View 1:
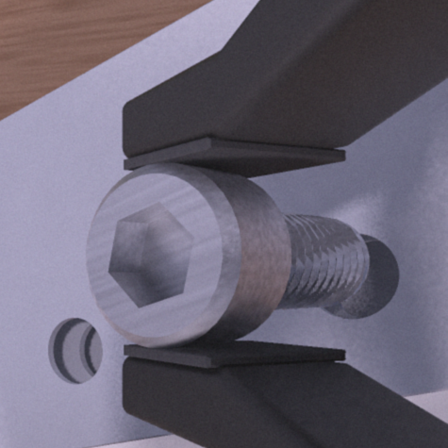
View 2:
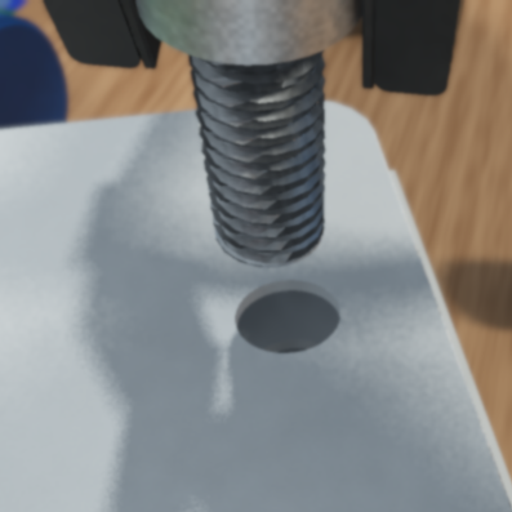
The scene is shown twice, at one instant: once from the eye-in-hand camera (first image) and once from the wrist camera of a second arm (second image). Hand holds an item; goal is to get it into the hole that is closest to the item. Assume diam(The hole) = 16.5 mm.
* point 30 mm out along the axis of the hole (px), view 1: [291, 264]
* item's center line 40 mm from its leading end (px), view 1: [191, 257]

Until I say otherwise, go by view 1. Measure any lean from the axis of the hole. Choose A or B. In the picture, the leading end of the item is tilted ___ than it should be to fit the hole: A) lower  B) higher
B

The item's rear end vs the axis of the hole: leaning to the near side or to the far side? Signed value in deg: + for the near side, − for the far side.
-6

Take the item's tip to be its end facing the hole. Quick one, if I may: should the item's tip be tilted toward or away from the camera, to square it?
Away
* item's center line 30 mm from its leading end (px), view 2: [255, 43]
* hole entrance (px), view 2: [287, 315]
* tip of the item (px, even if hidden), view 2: [270, 230]
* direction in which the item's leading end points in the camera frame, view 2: [-0.05, 0.58, 0.81]
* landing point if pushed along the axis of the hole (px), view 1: [353, 268]
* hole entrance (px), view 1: [350, 276]
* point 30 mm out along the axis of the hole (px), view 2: [270, 149]
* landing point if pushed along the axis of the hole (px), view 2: [279, 312]
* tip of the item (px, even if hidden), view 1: [324, 262]

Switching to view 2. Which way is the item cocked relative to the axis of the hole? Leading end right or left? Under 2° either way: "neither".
neither
